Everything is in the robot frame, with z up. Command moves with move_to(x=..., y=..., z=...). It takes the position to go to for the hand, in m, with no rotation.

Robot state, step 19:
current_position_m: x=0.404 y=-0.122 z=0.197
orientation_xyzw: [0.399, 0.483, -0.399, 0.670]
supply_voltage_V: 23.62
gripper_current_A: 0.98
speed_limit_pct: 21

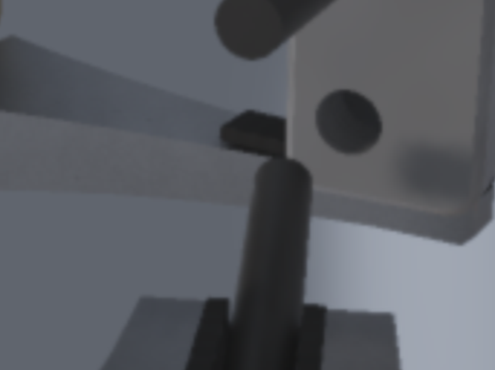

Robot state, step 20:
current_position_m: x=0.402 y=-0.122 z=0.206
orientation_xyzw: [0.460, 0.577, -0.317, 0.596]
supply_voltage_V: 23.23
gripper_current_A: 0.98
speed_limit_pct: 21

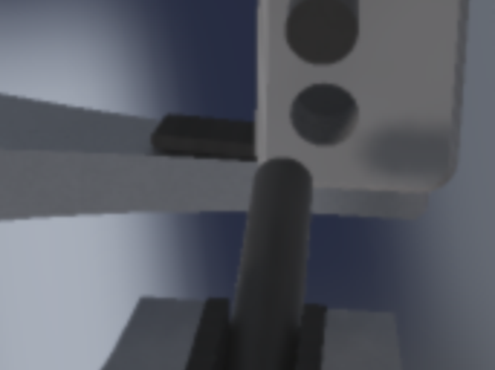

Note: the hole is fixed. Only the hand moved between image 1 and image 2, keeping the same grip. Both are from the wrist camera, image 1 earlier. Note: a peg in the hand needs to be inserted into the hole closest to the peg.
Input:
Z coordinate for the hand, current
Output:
0.206 m

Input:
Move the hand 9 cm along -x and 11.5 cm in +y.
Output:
move_to(x=0.312, y=-0.007, z=0.206)
